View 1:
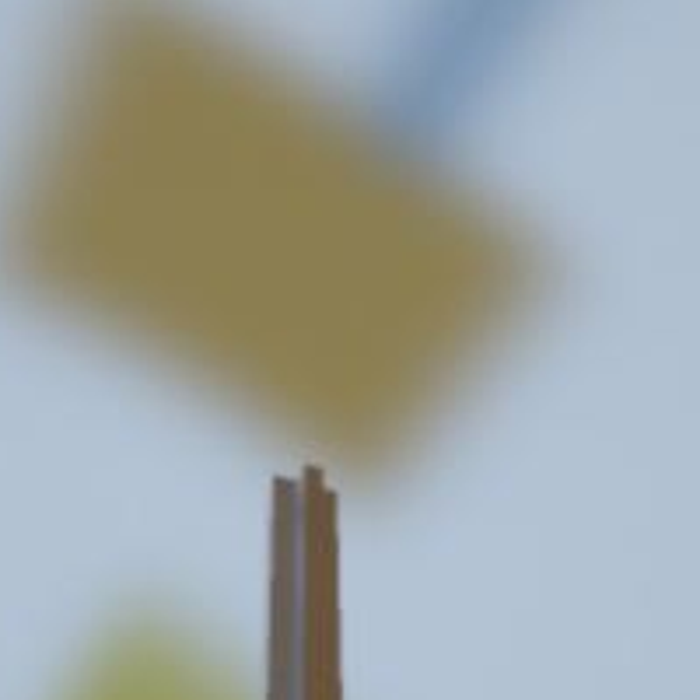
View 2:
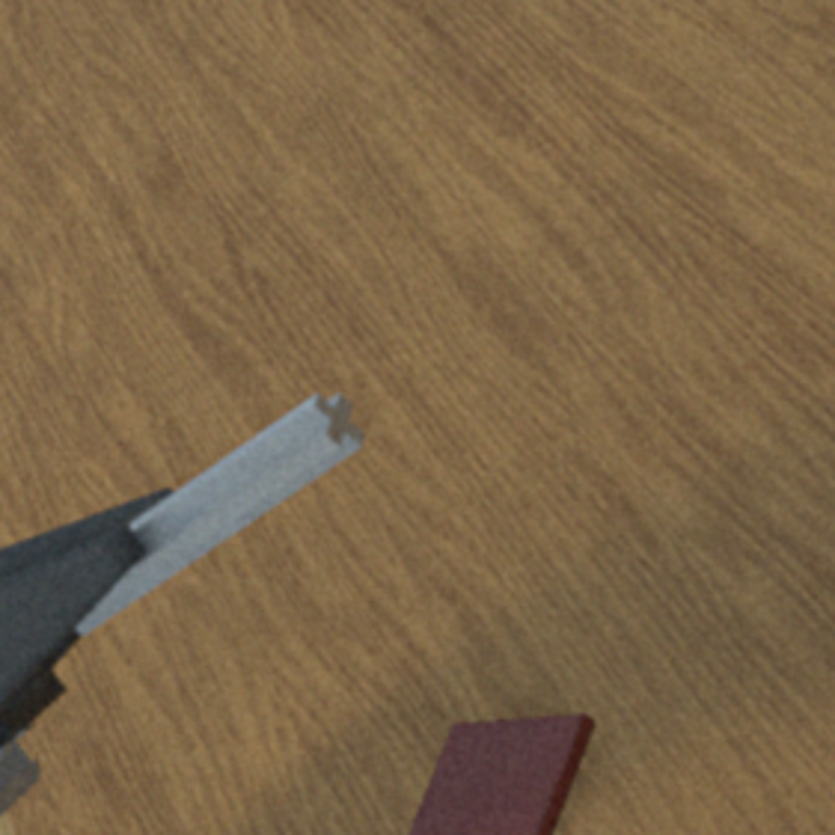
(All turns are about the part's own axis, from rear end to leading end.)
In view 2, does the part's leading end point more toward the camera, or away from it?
toward

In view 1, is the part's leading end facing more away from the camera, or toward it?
away

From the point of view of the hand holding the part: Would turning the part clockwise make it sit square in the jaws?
no
